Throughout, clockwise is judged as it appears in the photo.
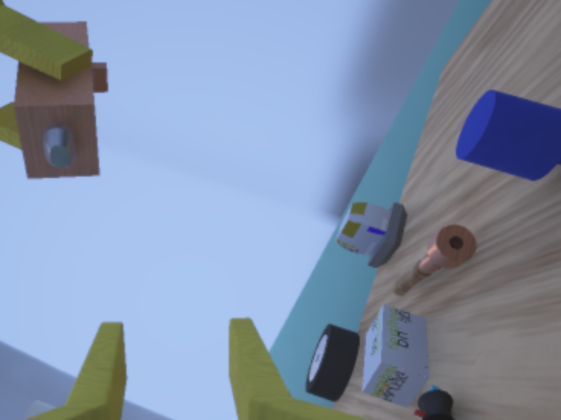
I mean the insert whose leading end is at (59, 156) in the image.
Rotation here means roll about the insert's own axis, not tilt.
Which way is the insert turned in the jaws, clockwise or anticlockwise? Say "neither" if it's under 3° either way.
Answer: Anticlockwise
